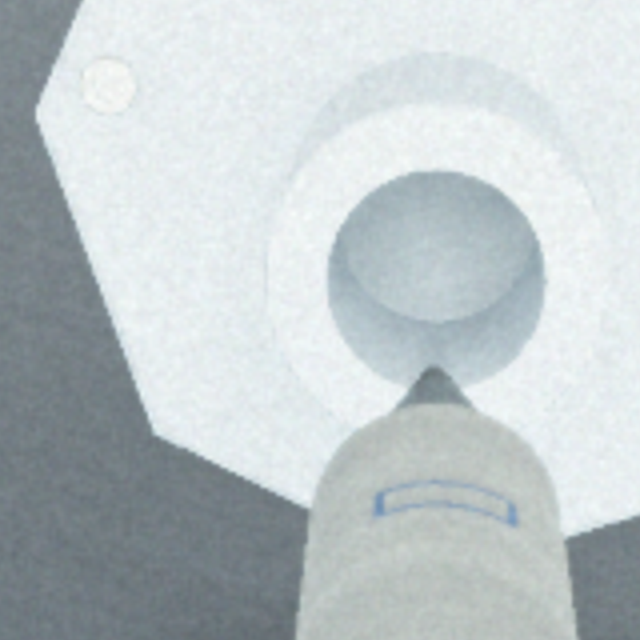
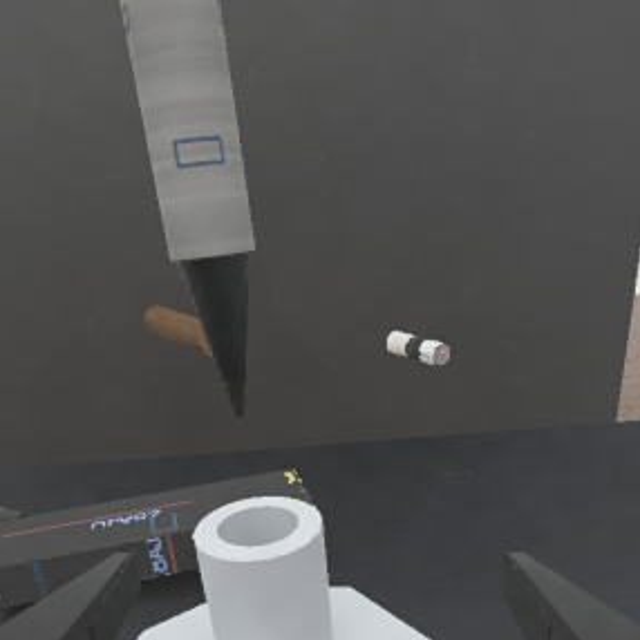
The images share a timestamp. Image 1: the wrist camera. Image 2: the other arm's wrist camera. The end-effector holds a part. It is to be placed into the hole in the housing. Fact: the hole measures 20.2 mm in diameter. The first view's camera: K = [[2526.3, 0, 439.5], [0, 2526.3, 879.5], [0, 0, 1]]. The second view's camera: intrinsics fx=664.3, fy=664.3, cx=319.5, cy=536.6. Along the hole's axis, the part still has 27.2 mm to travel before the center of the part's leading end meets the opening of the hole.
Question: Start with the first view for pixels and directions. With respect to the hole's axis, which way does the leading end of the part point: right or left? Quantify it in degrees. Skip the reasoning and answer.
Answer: 0°

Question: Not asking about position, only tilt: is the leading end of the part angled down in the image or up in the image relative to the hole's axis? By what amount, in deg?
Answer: Up, 5°

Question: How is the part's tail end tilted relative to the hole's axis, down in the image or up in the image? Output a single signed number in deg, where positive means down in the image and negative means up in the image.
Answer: 5

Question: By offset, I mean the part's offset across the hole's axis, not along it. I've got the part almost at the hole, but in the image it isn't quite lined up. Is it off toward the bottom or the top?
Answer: bottom

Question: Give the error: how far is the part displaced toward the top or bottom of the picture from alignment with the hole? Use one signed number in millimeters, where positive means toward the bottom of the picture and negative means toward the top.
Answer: +2.4 mm
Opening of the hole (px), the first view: [436, 282]
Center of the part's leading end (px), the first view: [434, 375]
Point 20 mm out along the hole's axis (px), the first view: [436, 327]
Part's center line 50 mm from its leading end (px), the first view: [436, 613]
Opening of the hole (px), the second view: [258, 525]
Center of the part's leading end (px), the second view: [240, 416]
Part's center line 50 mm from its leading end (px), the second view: [198, 167]
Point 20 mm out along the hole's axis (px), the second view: [246, 449]
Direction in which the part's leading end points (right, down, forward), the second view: [0.11, 0.90, 0.43]
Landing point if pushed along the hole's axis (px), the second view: [256, 520]
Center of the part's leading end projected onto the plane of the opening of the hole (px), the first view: [435, 309]
